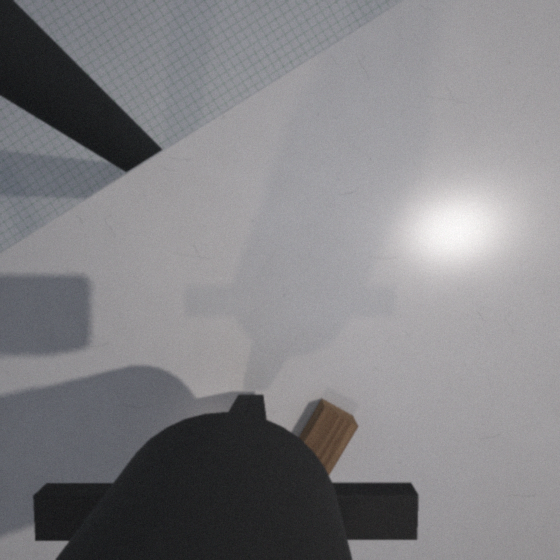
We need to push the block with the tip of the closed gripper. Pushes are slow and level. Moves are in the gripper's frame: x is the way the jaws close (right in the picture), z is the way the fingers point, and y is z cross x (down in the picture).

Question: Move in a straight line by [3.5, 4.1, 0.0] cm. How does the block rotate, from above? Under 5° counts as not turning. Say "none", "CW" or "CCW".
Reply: CCW

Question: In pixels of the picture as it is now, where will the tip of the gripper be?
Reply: [309, 465]
